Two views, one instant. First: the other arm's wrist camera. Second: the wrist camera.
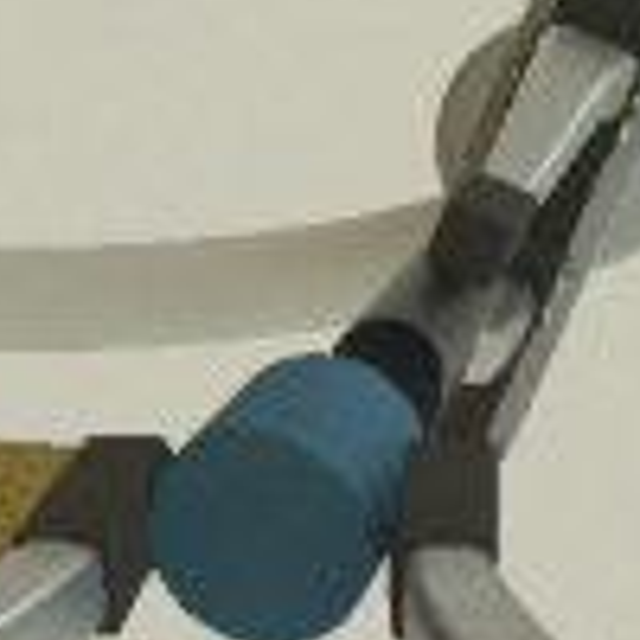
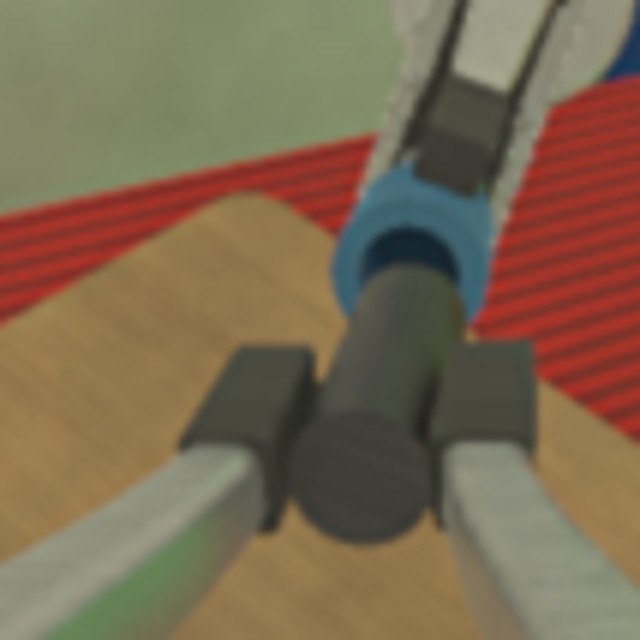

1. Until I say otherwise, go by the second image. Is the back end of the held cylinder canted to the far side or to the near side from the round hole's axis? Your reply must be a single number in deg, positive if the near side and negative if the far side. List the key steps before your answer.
If it were straight, the held cylinder would be seen about 19° from end-on
It's seen about 20° from end-on
Its back end leans 20 - 19 = 1° to the far side, so its tip points to the near side
Answer: -1
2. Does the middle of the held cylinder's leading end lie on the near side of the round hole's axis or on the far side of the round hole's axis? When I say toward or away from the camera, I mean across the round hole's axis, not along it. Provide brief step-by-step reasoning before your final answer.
The second image: tip at [411, 319], round hole at [408, 275]
The first image: tip at [385, 375], round hole at [324, 452]
Let g be the gap along the axis, d the offset away from the second image's camera, and s the offset to the right in the second image
s ≈ 2.0 mm
In the second image it looks 4.9 mm out along the axis: 0.3 g + 0.95 d - 0.02 s = 4.9
In the first image it looks 11.3 mm out along the axis: 0.42 g - 0.52 d + 0.75 s = 11.3
Solving: g = 21.4 mm, d = -1.6 mm
Answer: Near side
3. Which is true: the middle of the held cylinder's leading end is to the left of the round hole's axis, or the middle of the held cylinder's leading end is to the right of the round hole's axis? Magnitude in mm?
Right, 2.0 mm
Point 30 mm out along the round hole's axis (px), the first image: [387, 369]
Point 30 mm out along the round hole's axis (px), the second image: [383, 350]
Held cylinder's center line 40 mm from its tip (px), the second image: [368, 454]
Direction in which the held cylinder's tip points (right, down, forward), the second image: [-0.01, -0.25, 0.97]
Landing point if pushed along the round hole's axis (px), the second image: [426, 269]
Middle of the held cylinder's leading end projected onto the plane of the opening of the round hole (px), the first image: [340, 435]
